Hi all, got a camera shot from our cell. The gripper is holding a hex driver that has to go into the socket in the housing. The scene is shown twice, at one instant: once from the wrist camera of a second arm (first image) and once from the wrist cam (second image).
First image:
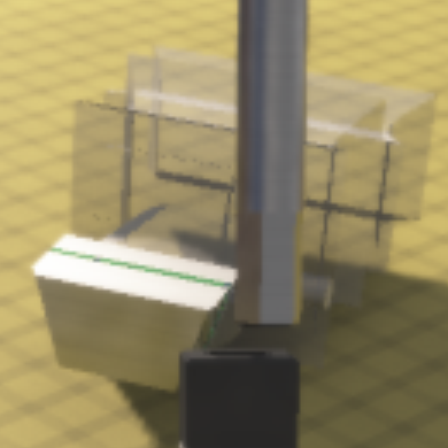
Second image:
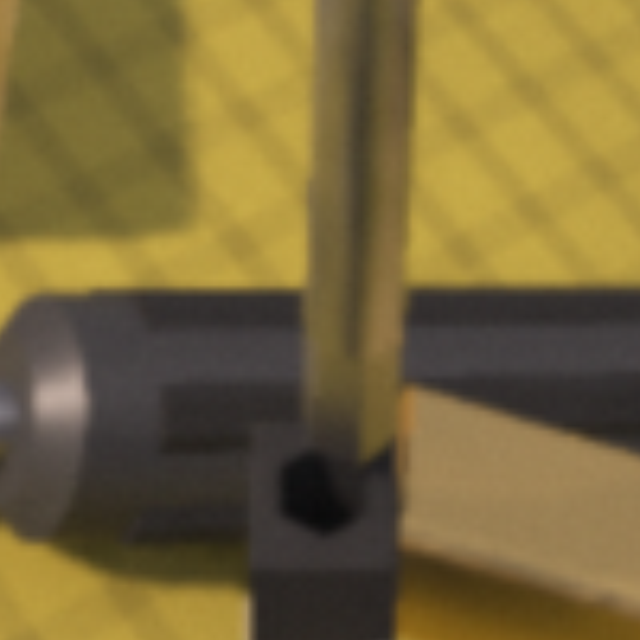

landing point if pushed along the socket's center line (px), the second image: (348,453)
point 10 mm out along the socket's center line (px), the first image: (239,241)
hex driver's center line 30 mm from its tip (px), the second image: (364,82)
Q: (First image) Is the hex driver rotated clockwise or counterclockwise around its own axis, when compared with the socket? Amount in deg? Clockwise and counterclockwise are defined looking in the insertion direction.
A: counterclockwise, 12°
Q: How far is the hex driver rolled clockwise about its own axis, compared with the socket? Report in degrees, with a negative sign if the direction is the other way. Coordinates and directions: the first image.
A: -12
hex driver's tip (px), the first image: (267,325)
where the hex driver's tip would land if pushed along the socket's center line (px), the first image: (267,355)
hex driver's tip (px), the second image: (349,425)
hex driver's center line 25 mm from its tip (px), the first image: (272,35)
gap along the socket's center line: 2.6 mm
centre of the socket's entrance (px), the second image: (324,489)
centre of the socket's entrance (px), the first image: (238,353)
